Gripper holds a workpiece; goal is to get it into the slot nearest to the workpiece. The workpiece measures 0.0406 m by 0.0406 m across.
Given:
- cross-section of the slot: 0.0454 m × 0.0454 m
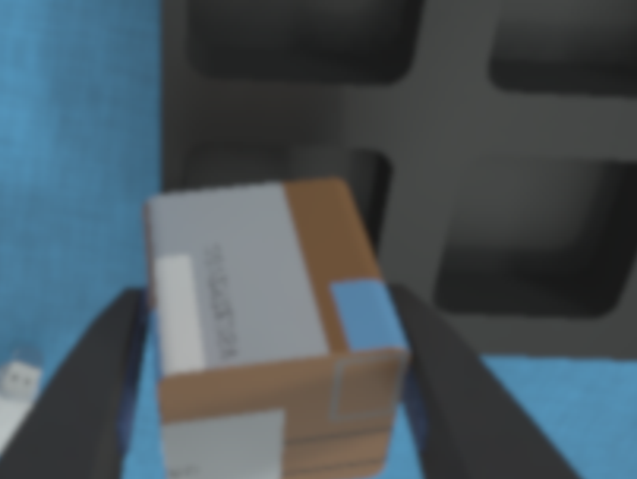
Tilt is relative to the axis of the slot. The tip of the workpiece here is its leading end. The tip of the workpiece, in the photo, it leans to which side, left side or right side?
left
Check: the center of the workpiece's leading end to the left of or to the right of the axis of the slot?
left
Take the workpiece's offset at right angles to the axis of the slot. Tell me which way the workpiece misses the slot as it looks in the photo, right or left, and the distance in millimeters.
Left, 8 millimeters
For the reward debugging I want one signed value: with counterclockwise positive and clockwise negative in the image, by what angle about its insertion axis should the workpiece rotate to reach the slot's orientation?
-4°
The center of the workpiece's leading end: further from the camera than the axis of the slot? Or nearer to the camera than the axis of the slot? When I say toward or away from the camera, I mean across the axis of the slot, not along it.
nearer
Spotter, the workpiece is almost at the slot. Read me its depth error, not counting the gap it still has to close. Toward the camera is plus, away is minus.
+4 mm
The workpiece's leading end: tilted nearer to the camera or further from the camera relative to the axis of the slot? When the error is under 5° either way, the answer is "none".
nearer
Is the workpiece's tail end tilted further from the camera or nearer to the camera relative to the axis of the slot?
further
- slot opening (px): x=281, y=231
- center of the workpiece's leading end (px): x=245, y=258
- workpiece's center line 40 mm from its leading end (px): x=280, y=428
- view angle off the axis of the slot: 37°
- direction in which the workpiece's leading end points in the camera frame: [-0.14, -0.64, 0.76]
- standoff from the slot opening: 13 mm
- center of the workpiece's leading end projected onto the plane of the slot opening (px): x=244, y=221
